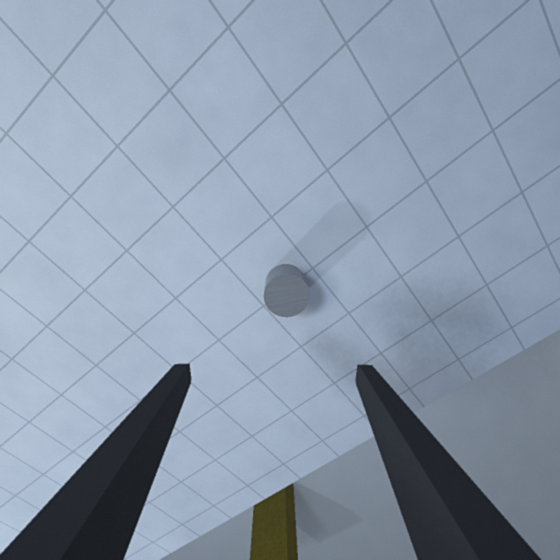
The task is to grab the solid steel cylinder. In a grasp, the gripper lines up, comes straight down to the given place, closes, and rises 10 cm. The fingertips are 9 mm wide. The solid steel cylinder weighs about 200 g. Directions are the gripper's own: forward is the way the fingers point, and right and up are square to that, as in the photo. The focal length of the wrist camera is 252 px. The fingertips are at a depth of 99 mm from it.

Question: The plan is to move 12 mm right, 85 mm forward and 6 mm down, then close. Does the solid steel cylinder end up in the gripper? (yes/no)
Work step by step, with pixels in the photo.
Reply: Open fingertips: (246, 301) and (336, 302)
Their height above the table: 33 mm
Way in: clear.
Between the pads: nothing. They close 4 mm short of it.
Answer: no

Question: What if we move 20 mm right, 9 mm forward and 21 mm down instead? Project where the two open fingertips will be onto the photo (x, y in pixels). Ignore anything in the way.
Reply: (245, 396) and (387, 396)

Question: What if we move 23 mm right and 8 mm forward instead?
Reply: (250, 359) and (403, 360)

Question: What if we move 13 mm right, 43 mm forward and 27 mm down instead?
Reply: (240, 362) and (350, 362)

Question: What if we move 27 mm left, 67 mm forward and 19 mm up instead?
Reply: (177, 273) and (283, 274)
